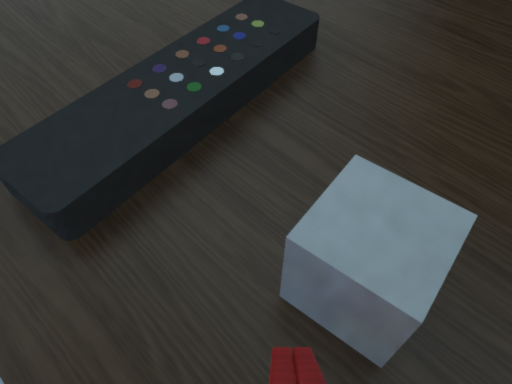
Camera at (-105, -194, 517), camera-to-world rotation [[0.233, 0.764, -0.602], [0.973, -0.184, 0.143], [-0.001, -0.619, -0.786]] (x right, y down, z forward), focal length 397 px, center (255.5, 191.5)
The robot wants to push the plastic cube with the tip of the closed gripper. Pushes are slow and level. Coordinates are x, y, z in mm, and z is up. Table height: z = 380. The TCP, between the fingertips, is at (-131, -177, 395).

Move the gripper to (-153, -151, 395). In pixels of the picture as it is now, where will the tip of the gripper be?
(350, 287)

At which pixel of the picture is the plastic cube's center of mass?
(368, 259)

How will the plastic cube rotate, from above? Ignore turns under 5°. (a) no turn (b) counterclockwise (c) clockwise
a

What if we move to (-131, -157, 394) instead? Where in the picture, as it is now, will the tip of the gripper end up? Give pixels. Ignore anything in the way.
(357, 359)

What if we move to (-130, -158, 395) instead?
(357, 364)
